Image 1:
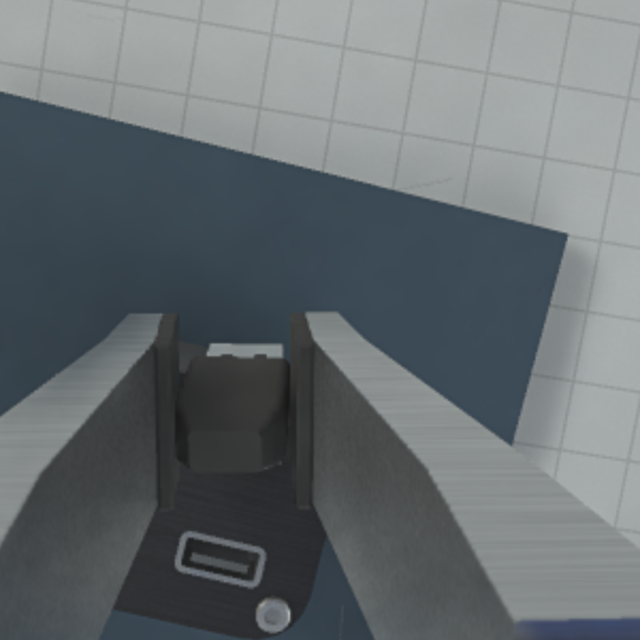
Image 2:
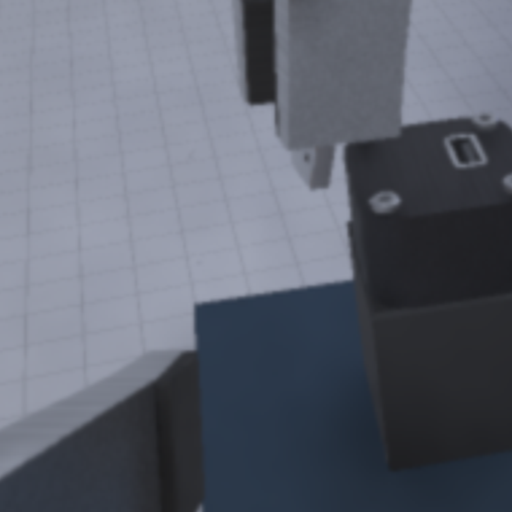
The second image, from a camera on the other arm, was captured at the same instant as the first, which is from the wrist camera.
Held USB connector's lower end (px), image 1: (246, 356)
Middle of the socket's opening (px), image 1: (220, 559)
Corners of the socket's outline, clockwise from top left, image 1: (187, 536), (260, 553), (253, 582), (180, 565)
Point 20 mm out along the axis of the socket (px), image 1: (215, 598)
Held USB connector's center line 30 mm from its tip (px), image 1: (228, 435)
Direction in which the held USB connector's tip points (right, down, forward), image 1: [0.04, -0.35, 0.94]
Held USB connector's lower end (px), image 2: (309, 175)
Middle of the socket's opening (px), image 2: (465, 150)
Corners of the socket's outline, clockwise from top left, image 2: (447, 139), (470, 136), (482, 161), (459, 165)
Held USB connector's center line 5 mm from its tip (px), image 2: (312, 154)
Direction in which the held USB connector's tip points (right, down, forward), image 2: [-0.22, 0.80, 0.57]
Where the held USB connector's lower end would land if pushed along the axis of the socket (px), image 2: (309, 180)
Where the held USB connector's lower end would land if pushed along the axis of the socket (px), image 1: (246, 355)
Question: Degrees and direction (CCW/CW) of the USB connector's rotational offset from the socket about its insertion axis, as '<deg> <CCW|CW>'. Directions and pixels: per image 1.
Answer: 14 CCW
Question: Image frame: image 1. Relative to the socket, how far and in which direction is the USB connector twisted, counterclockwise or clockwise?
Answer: It's twisted 14° counterclockwise.
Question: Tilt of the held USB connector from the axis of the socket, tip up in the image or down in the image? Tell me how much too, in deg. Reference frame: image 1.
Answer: Up, 15°
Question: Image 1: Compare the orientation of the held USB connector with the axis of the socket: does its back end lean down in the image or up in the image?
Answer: Down
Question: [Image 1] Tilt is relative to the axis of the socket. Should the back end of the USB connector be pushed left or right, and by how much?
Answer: Right, 4°
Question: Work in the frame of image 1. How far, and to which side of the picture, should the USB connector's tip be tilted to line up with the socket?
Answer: 4° to the left
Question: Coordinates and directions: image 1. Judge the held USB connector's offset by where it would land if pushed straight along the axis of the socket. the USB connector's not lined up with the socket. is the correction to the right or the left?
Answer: to the left
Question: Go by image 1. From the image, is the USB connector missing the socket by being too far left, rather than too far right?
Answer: No
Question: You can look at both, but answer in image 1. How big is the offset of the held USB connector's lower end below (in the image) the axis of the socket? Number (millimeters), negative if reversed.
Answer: -34.1
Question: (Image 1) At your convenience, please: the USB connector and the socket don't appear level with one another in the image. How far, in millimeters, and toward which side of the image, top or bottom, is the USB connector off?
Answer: Toward the top, 34.1 mm
